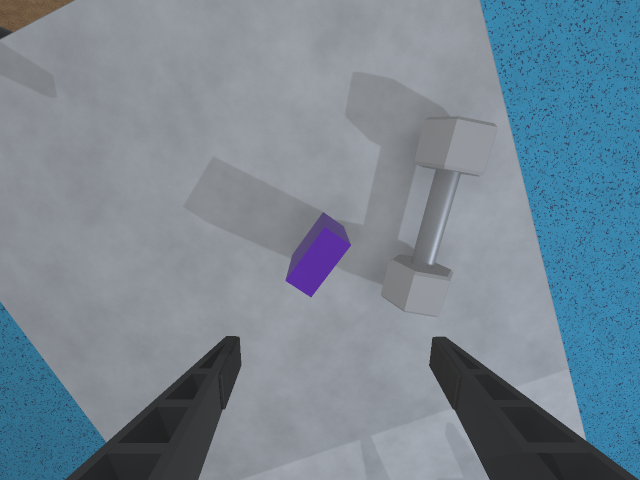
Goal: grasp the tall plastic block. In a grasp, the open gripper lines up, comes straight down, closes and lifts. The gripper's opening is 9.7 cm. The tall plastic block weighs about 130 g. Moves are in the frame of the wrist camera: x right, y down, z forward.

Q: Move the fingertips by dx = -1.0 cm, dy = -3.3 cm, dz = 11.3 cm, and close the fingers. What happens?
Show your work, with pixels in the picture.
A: Open fingertips: [263, 266] and [373, 266]
Their height above the table: 8.5 cm
Way in: clear.
Between the pads: nothing. They close 0.5 cm short of it.
Answer: The fingers miss it, and close on air.
